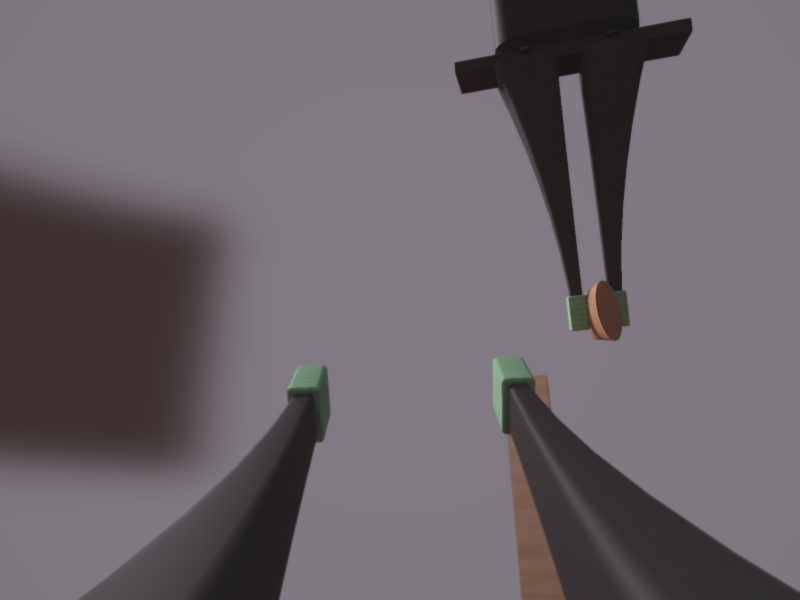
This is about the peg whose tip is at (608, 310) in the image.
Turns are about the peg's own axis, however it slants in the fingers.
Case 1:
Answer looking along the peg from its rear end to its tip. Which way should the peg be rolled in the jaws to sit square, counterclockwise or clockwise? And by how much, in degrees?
counterclockwise, 6.1°
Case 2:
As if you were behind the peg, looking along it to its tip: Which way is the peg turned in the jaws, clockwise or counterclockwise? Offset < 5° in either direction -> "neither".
clockwise
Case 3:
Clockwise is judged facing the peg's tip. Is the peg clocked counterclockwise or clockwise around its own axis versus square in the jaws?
counterclockwise
